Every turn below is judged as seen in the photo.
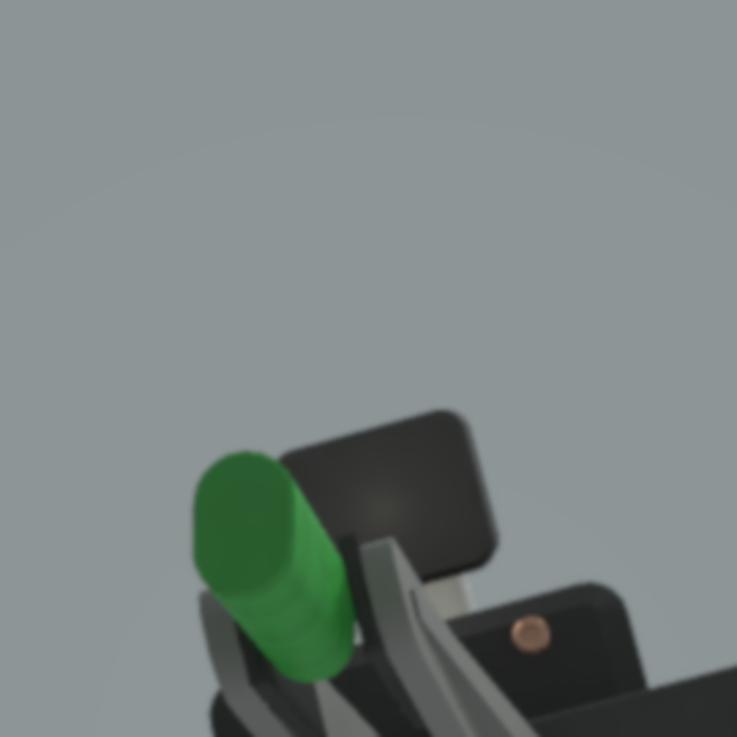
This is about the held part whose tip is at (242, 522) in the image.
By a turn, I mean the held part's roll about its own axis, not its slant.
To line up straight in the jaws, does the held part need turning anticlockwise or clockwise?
Anticlockwise
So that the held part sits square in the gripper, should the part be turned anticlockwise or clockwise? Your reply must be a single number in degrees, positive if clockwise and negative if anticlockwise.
-14.0
